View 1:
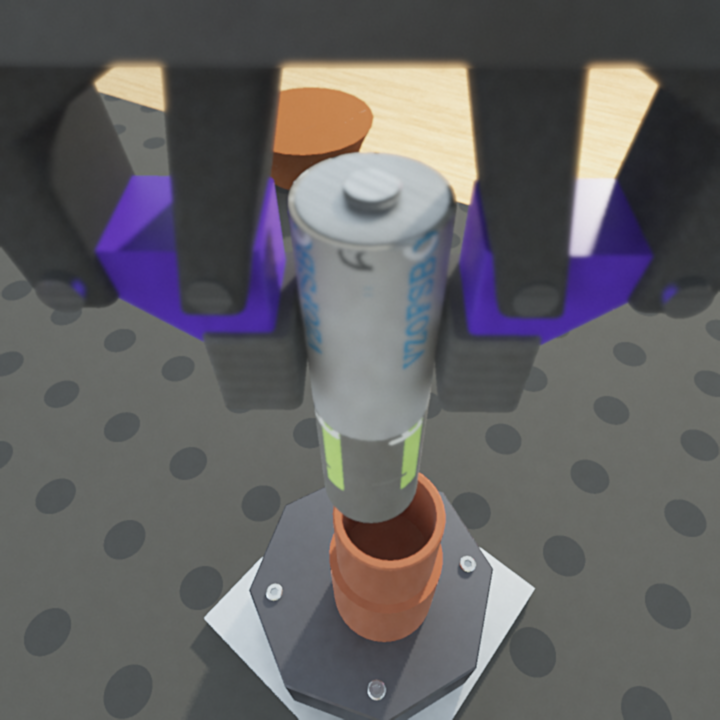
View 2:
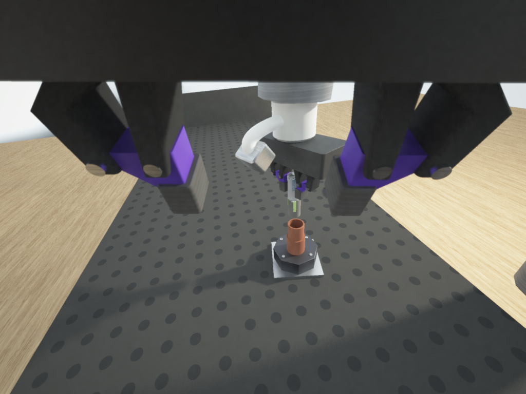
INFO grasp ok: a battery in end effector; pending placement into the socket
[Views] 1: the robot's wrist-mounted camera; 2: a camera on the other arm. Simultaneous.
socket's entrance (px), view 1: (389, 513)
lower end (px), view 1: (370, 479)
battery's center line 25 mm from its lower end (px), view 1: (371, 407)
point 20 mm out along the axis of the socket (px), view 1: (392, 469)
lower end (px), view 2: (294, 214)
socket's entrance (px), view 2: (296, 223)
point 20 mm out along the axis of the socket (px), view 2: (296, 213)
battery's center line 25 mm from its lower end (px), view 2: (294, 200)
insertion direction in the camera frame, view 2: [0.07, 0.84, 0.54]
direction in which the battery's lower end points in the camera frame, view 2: [0.07, 0.84, 0.53]
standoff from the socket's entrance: 16 mm
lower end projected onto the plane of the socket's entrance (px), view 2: (294, 222)
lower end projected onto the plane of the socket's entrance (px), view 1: (370, 512)
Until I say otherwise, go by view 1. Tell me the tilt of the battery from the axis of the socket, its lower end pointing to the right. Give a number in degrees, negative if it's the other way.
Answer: 0
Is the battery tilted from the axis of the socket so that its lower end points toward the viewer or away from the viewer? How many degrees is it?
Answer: 1 deg toward
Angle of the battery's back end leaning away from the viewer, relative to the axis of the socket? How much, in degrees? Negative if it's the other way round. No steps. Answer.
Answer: 1
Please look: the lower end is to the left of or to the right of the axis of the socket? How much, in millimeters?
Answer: 4 mm left
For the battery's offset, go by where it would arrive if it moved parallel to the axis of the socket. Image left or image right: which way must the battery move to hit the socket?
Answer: Image right
